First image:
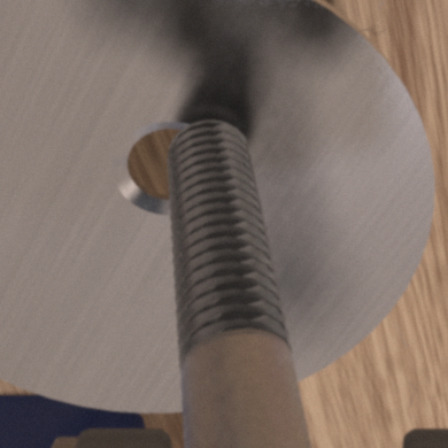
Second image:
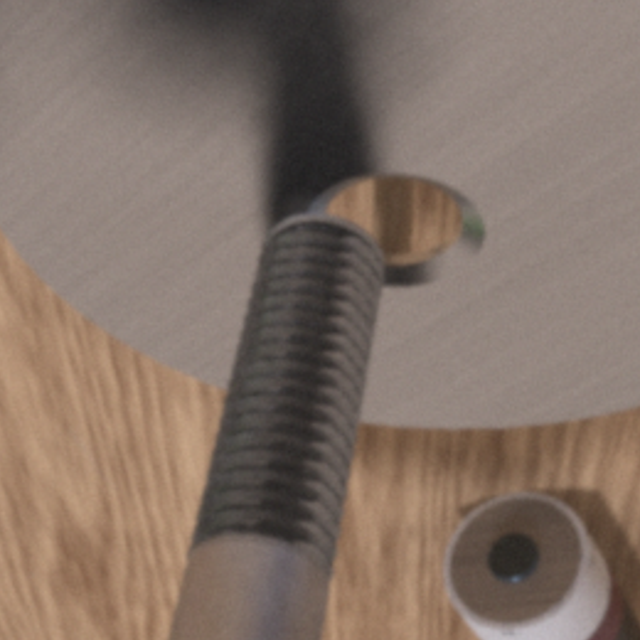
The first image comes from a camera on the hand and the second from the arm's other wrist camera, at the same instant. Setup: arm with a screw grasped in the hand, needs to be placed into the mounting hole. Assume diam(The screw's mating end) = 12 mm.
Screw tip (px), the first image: [208, 150]
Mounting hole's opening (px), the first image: [170, 170]
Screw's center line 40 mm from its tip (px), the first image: [242, 406]
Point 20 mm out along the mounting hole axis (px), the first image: [157, 266]
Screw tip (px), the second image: [324, 254]
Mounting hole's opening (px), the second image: [393, 232]
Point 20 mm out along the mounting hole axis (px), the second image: [386, 415]
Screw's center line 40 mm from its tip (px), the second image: [248, 623]
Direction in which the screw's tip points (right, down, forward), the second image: [0.15, -0.75, 0.64]
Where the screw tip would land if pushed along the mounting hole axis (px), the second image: [324, 247]
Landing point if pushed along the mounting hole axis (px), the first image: [208, 147]
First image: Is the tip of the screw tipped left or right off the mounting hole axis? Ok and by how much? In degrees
Left, 7°
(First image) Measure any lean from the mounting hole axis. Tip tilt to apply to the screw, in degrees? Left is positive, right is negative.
-7°
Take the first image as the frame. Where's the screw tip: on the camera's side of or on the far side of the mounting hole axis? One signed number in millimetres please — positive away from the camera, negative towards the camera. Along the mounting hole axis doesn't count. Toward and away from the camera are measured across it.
-4.6
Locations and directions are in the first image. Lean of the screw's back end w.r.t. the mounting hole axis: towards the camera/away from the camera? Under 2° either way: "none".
Away
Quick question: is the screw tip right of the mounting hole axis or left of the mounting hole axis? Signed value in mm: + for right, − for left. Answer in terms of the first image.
+5.2
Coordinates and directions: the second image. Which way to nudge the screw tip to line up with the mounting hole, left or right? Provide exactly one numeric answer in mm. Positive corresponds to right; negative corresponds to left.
+6.4
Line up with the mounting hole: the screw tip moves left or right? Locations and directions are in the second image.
Right
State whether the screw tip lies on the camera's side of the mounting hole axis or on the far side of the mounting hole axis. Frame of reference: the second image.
Far side
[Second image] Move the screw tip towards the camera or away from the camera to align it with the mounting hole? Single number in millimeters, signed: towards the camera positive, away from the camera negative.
+2.7
